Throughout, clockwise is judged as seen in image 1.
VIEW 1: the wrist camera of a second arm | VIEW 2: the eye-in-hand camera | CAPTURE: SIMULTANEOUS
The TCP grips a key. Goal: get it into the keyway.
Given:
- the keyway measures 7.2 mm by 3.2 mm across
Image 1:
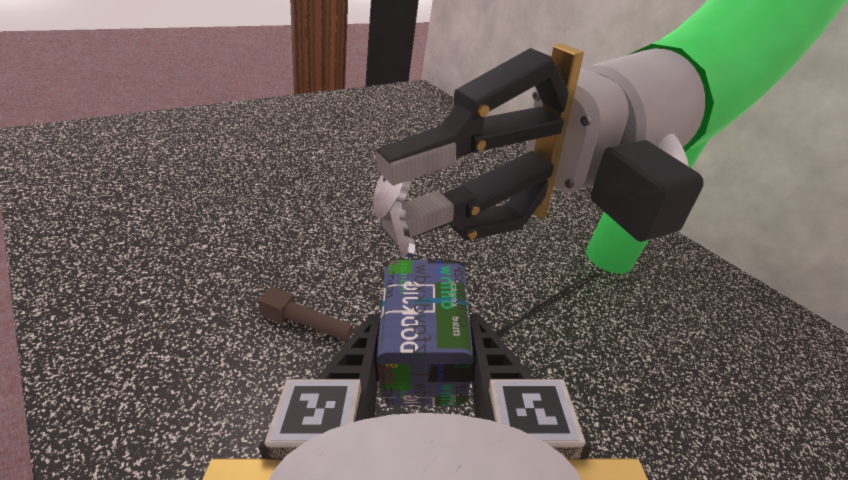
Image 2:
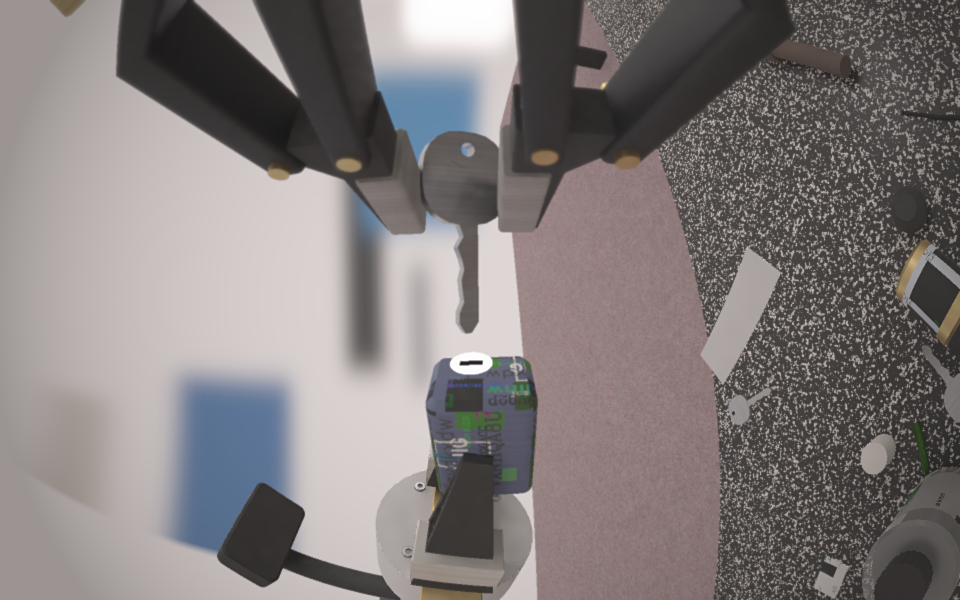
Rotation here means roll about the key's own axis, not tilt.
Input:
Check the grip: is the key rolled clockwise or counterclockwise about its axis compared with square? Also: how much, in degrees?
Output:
clockwise, 31 degrees
